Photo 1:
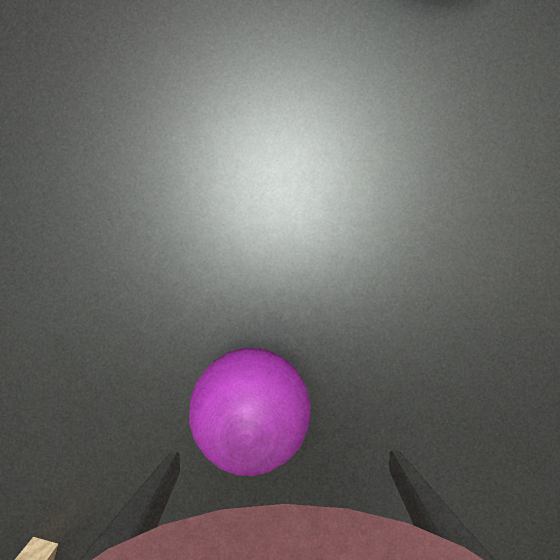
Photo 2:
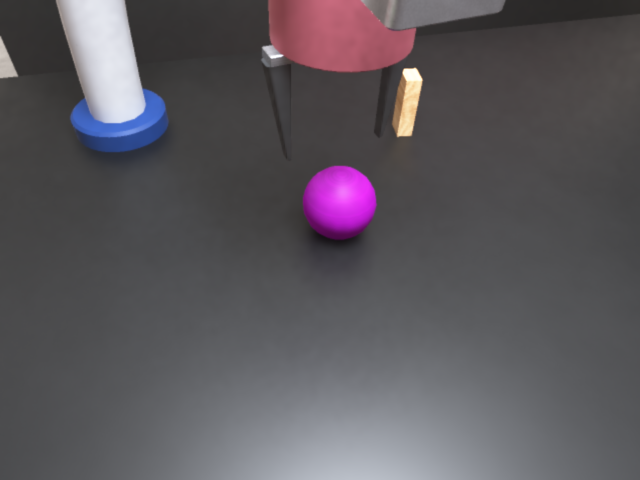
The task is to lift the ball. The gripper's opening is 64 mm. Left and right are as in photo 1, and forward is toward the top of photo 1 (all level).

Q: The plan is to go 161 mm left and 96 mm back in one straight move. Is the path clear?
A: Yes
